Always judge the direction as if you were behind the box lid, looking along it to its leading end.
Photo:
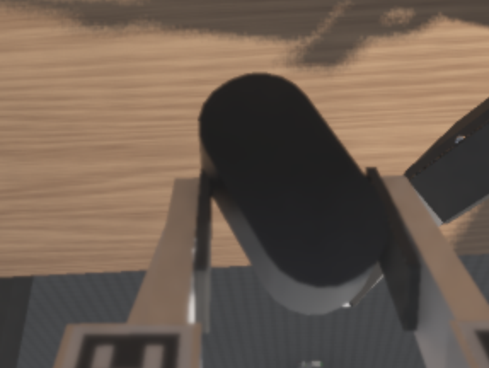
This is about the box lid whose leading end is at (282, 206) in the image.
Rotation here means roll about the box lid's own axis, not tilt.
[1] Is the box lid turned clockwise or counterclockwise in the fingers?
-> Counterclockwise
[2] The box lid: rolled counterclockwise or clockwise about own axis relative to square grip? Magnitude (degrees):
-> Counterclockwise, 30°
